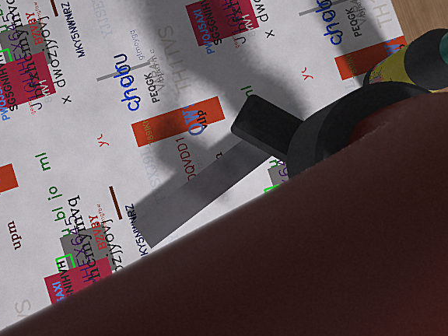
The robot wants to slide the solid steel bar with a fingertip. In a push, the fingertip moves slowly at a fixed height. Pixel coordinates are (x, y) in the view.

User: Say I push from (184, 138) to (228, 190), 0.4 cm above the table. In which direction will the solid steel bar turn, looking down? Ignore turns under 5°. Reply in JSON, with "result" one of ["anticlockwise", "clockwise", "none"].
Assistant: {"result": "anticlockwise"}
